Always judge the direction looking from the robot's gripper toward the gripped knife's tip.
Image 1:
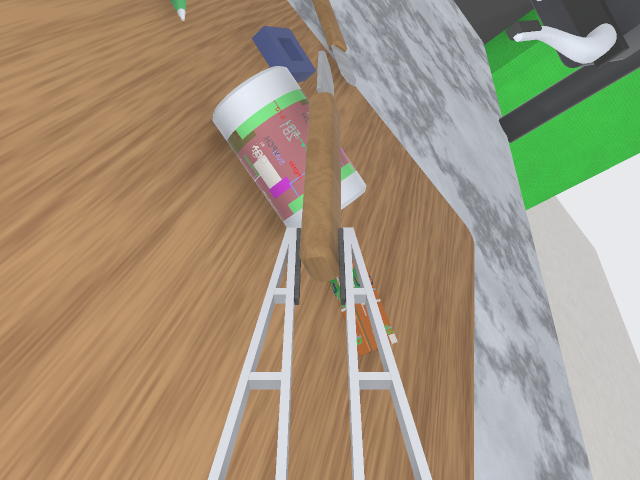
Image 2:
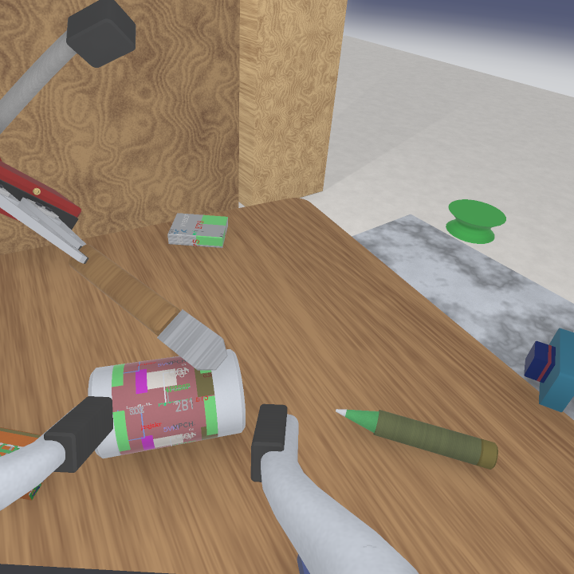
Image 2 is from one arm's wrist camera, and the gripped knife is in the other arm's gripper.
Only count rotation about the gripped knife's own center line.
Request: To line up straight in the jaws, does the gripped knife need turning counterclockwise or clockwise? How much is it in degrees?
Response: 17 deg clockwise
